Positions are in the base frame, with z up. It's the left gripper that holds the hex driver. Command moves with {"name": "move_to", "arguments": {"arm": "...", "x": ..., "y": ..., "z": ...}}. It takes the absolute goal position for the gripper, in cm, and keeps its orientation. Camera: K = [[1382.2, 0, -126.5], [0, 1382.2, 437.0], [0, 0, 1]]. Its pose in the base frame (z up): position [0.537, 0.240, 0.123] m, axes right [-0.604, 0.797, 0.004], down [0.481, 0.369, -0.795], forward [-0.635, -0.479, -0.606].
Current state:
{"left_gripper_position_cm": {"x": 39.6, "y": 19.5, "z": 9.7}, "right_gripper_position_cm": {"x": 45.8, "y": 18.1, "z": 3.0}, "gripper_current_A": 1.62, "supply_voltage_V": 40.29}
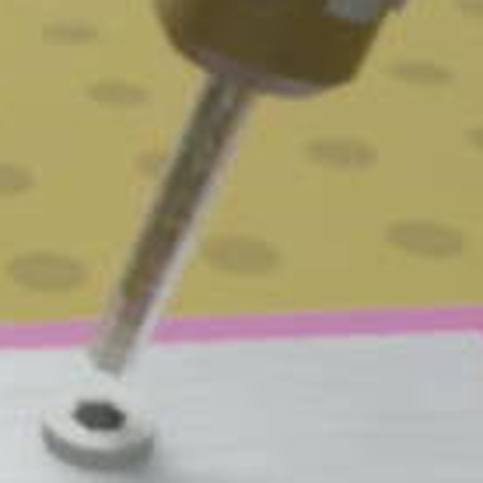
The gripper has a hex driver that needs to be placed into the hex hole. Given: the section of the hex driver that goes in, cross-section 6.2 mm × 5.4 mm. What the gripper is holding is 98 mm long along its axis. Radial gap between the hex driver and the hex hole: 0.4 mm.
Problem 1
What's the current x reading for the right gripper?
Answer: 45.8
